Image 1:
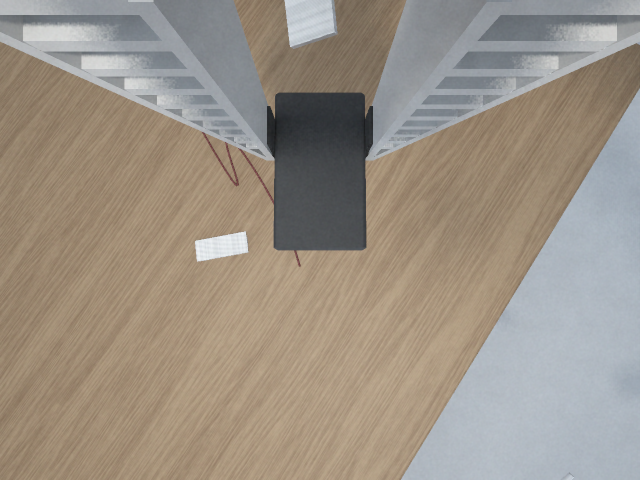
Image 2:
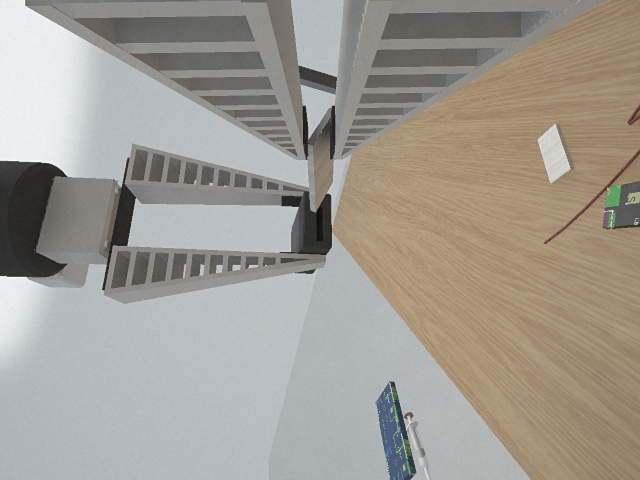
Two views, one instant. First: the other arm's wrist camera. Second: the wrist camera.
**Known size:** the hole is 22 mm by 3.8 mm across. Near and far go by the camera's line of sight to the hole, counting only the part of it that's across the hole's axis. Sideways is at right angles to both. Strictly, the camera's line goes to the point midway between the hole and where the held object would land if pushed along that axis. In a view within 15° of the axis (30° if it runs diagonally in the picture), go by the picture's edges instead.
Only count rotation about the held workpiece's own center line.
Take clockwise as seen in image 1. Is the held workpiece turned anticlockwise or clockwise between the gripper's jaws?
Anticlockwise
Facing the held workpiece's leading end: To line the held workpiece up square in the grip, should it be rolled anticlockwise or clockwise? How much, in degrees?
27 degrees clockwise
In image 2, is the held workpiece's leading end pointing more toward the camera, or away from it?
Away
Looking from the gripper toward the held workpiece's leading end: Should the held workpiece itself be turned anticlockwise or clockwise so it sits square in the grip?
Anticlockwise
